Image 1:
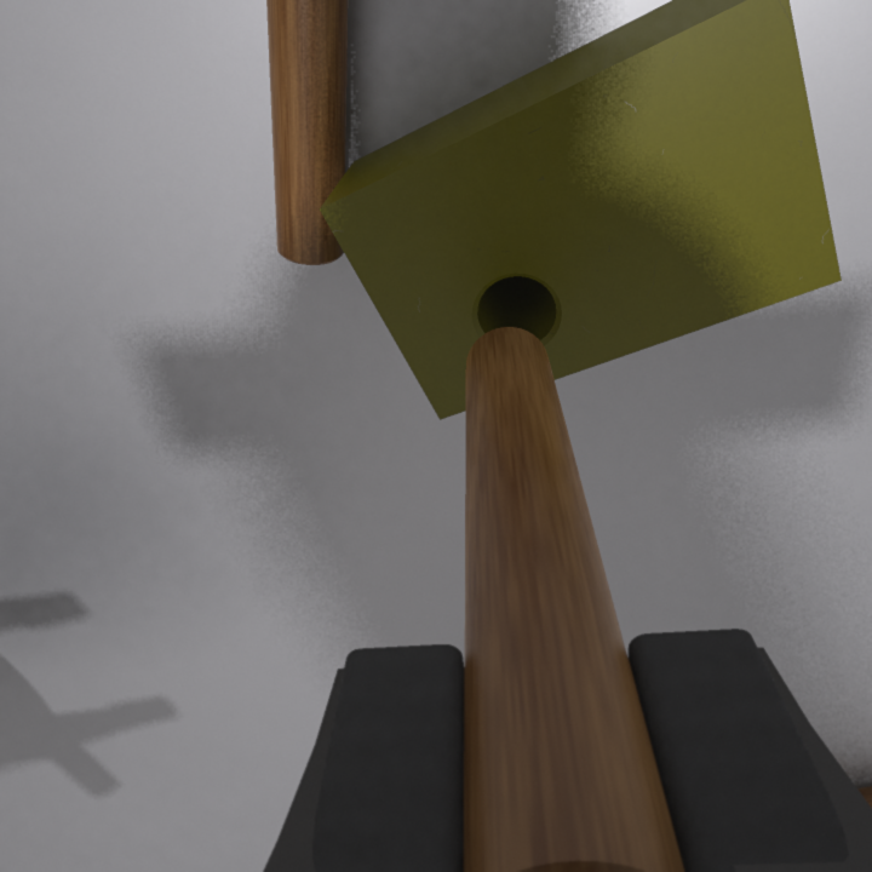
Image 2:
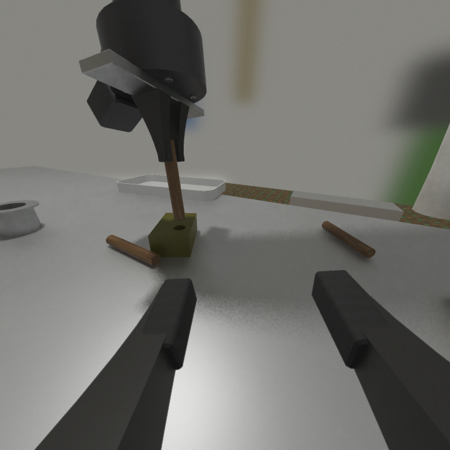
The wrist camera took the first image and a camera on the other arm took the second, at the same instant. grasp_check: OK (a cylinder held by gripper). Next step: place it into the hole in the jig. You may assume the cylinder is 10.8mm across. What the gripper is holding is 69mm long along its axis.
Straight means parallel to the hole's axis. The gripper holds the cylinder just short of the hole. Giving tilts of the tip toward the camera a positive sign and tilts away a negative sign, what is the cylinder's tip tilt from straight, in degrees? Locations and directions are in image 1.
-8°

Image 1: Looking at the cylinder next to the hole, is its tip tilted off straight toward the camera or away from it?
Its tip is tilted off away from the camera.

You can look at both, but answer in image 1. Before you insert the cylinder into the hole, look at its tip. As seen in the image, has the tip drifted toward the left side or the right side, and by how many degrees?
The left side, 4 degrees

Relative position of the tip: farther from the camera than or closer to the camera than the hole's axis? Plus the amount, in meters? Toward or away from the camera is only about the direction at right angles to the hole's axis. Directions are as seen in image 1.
0.0021 m farther

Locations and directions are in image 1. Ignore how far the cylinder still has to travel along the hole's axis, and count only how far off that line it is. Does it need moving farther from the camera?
No.

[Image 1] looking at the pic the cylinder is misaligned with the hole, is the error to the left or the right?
to the left

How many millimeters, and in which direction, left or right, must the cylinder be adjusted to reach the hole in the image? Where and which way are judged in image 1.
1.0 mm, right

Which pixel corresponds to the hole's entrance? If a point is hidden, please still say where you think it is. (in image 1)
(516, 315)

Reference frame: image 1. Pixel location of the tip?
(507, 364)

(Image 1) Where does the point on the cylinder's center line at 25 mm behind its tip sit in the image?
(519, 460)

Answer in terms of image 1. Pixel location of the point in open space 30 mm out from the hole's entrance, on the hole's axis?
(512, 441)

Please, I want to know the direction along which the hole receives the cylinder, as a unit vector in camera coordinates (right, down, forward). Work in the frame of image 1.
[0.10, -0.58, 0.80]

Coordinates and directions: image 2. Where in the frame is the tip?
(179, 218)

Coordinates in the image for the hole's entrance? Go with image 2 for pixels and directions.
(179, 227)

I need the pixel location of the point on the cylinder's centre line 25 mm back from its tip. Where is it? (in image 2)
(175, 192)

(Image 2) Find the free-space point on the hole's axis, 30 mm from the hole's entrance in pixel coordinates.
(176, 198)

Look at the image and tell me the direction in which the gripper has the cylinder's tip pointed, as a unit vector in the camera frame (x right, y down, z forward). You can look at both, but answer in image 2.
[0.07, 0.95, 0.31]

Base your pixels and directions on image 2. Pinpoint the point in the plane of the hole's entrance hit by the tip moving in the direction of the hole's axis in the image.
(180, 228)

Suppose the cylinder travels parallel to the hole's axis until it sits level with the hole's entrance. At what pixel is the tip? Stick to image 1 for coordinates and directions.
(508, 328)
